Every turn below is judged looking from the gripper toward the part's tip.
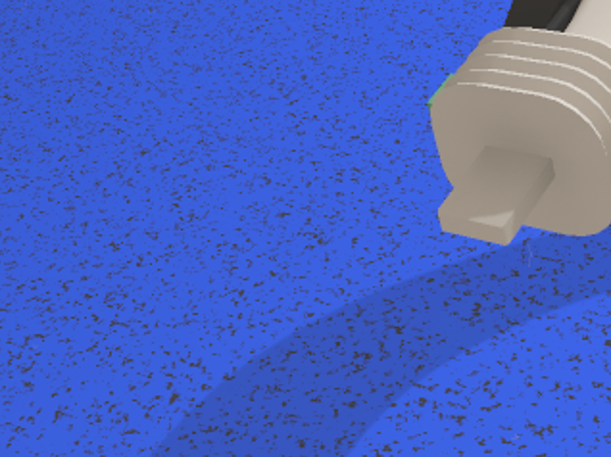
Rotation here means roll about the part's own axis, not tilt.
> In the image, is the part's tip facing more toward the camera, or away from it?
toward

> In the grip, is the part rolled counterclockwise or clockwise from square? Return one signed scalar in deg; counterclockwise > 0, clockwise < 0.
8

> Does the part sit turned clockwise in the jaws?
no
